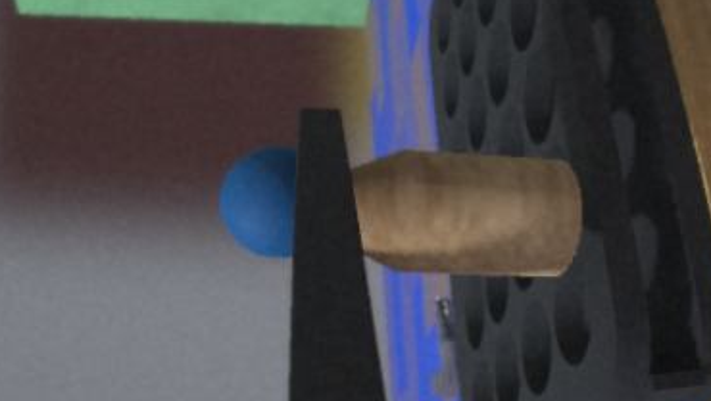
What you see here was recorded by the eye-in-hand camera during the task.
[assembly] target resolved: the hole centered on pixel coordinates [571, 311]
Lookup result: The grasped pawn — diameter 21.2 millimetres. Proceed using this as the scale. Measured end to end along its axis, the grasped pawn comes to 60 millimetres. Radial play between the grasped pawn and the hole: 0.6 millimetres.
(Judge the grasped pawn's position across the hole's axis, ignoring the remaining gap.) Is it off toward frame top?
Yes

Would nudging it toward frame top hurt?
Yes

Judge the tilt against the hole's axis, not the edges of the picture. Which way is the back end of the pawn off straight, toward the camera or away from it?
Toward the camera, by 5°.

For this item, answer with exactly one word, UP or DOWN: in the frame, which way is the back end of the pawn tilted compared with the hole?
UP

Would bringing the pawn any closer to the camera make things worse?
Yes

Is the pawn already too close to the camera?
Yes
